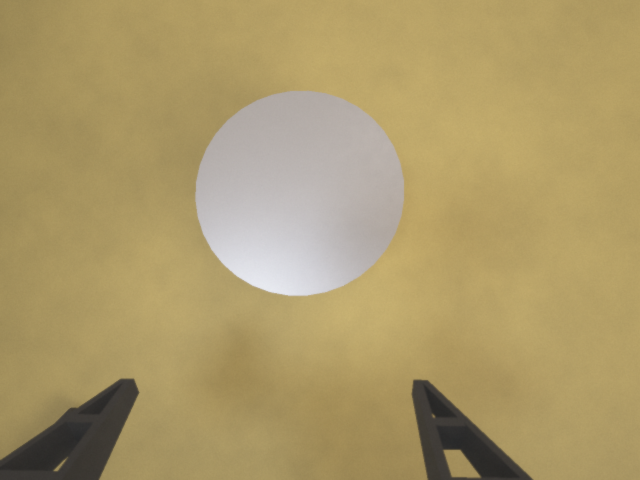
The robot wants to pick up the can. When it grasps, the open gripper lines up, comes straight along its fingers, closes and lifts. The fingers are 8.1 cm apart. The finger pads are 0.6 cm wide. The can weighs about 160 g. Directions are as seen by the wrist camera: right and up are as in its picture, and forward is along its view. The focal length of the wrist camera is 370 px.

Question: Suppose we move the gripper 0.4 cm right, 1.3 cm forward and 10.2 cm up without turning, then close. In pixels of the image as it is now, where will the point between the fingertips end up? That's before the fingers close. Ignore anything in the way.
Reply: [291, 59]

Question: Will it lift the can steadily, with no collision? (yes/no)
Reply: no
